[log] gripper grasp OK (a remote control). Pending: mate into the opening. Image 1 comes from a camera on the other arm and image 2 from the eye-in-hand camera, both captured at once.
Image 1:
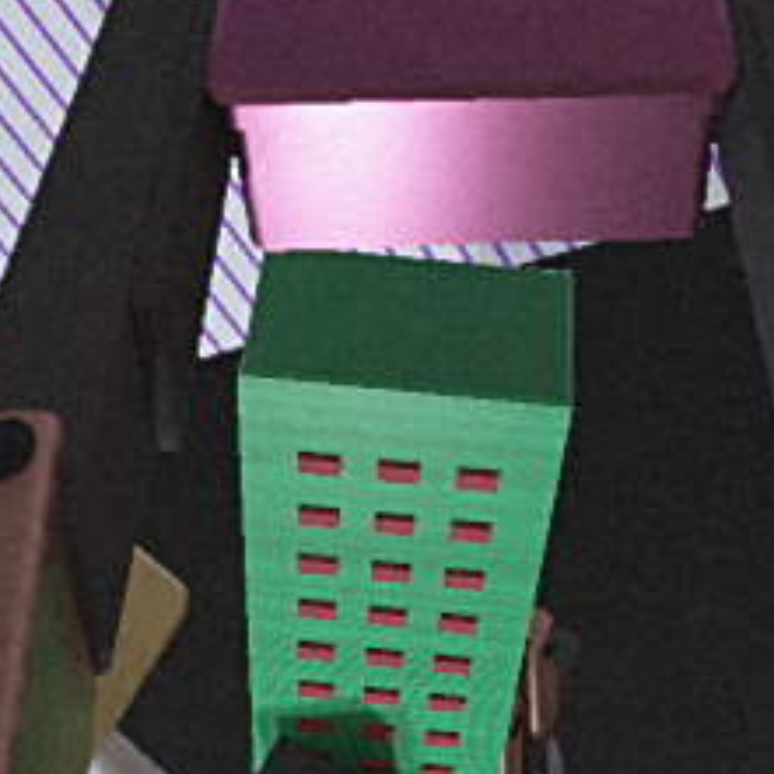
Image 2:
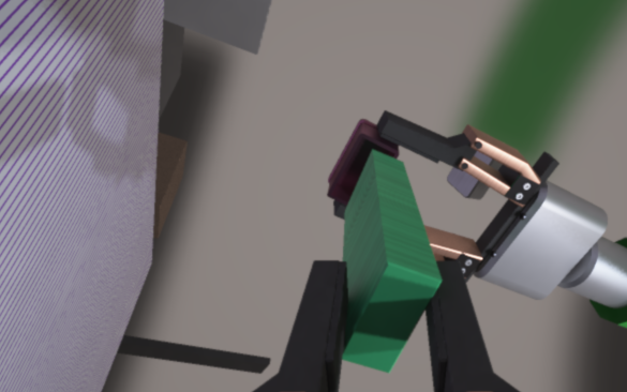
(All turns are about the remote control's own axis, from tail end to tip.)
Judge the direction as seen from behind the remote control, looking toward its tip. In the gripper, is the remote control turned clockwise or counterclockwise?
Clockwise
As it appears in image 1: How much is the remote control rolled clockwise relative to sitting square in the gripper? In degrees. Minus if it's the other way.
-24
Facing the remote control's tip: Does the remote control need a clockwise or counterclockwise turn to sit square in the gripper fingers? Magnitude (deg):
Clockwise, 24°
